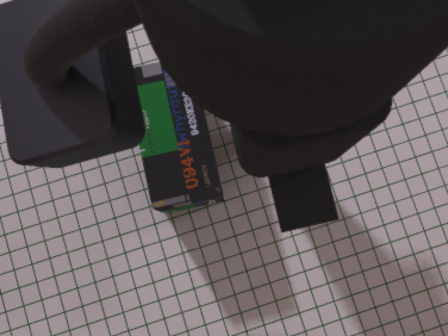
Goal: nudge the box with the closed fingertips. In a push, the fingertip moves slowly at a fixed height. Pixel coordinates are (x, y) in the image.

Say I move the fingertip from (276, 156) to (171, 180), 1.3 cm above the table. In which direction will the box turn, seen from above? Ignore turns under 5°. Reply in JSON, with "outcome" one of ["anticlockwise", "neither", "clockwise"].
{"outcome": "clockwise"}
